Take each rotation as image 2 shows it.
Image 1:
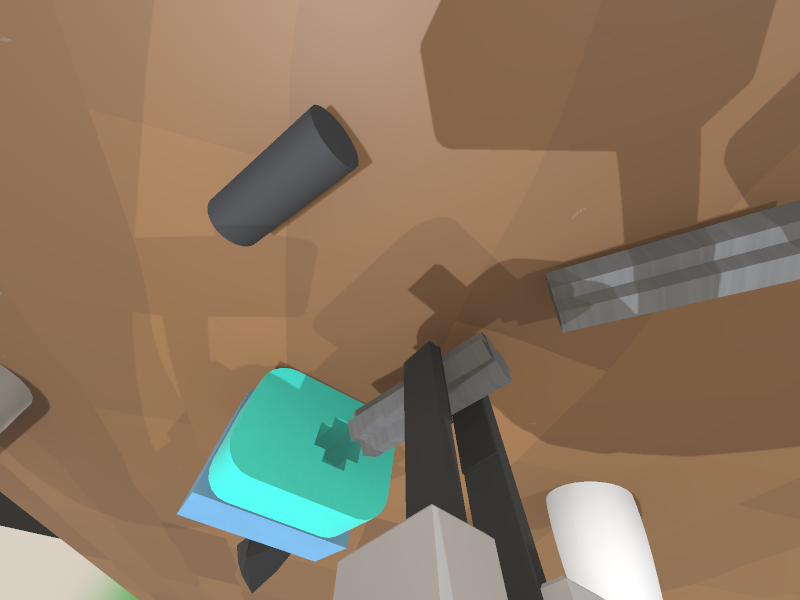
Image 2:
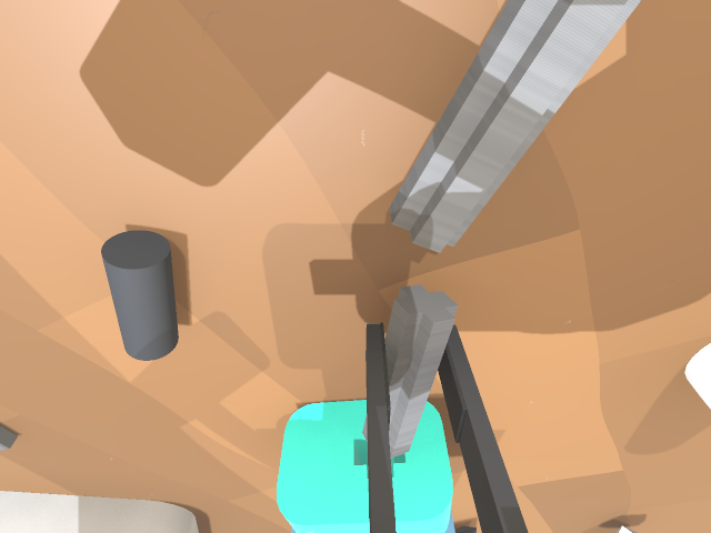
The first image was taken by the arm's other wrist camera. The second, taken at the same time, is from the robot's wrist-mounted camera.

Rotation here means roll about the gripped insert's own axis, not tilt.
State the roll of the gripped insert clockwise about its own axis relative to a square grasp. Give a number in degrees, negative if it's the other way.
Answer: -26
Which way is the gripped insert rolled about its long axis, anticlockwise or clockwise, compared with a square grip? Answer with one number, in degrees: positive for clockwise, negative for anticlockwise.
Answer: -26
